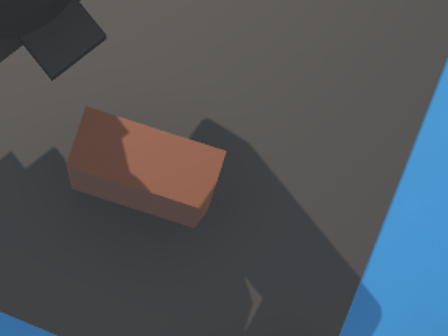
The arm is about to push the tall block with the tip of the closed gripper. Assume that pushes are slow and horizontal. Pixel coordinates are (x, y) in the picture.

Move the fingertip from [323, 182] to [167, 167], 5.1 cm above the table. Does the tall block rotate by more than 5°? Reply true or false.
false

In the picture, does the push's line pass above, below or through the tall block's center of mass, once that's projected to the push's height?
Through it

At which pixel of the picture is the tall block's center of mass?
[143, 171]
